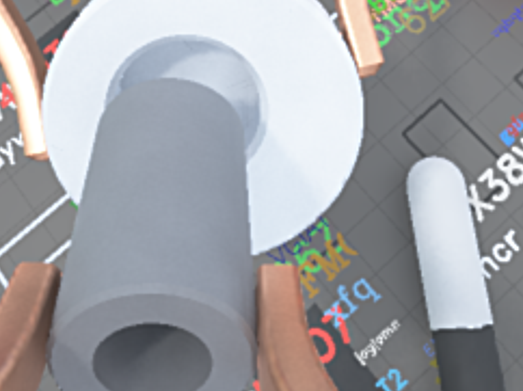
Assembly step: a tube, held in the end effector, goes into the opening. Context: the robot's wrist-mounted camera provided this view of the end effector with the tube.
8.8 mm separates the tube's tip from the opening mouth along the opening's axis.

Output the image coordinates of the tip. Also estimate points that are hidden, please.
[170, 140]
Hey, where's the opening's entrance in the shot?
[186, 113]
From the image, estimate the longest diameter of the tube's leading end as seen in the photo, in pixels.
148 px
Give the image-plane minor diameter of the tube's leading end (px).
118 px
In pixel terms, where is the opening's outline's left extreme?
[112, 102]
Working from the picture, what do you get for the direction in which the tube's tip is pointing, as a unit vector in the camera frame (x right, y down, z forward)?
[-0.04, -0.45, 0.89]
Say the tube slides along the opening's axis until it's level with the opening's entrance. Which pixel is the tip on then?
[173, 125]
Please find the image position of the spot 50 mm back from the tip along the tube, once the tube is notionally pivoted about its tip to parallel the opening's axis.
[149, 259]
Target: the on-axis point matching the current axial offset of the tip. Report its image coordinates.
[184, 127]
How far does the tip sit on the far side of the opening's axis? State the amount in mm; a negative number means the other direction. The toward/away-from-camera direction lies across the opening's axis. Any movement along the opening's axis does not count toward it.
+4.0
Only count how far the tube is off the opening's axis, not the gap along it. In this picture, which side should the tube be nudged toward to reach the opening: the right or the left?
It should be nudged toward the right.
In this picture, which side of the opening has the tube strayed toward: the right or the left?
It has strayed toward the left.
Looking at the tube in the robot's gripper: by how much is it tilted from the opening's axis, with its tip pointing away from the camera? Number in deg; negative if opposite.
-12
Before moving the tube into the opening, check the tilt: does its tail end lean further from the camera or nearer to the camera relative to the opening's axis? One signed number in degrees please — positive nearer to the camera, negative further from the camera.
-12
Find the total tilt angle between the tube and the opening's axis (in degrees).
13°
